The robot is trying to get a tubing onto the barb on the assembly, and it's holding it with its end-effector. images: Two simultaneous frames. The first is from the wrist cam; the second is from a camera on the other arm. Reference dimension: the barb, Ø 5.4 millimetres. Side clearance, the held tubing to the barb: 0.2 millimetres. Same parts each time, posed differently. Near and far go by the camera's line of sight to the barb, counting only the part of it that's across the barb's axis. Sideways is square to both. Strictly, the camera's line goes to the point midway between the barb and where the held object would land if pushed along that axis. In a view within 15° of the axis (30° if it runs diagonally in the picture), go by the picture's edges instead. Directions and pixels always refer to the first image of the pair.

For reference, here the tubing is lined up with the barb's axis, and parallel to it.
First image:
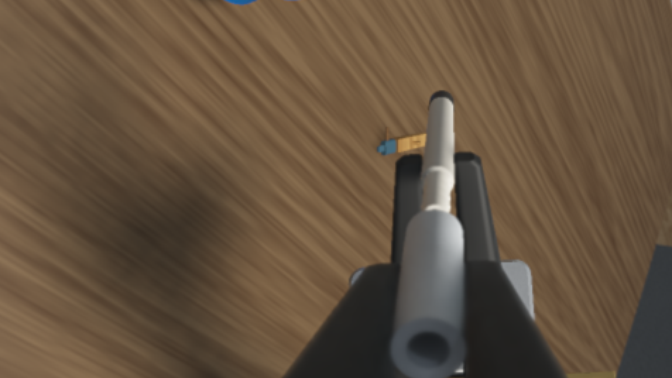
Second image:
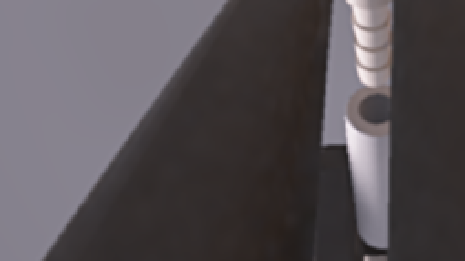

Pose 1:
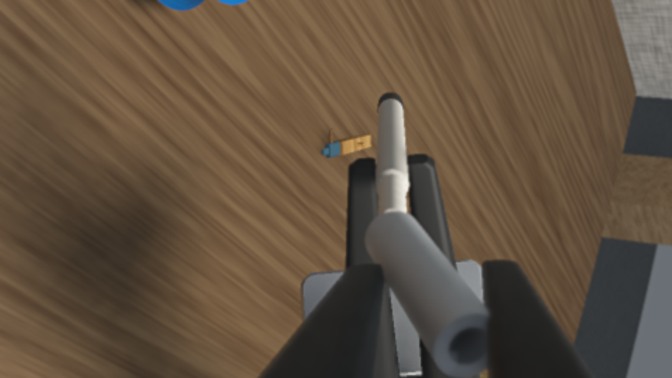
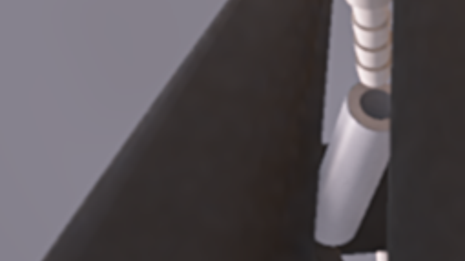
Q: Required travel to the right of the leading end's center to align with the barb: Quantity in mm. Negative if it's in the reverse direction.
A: 0

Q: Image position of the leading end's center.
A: (392, 236)

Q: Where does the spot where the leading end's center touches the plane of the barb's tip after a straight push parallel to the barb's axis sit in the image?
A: (391, 219)

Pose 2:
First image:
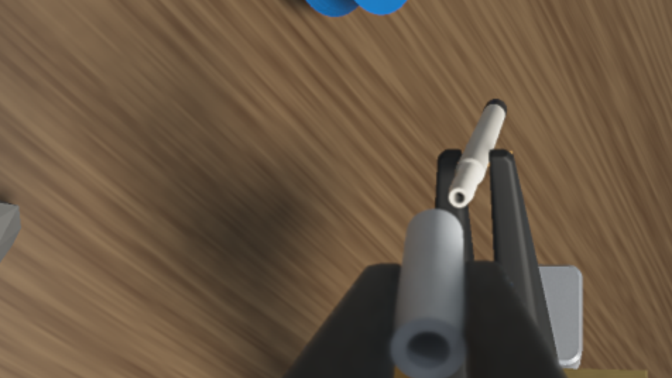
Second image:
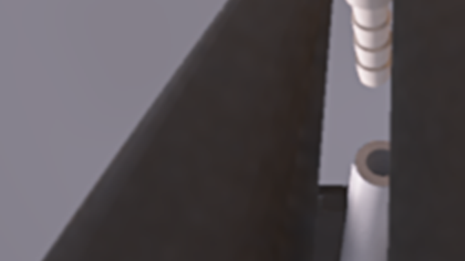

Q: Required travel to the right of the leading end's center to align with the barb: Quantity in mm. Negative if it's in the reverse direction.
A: +2

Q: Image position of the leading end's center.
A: (434, 234)

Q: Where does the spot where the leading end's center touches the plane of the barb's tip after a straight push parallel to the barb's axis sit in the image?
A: (457, 181)
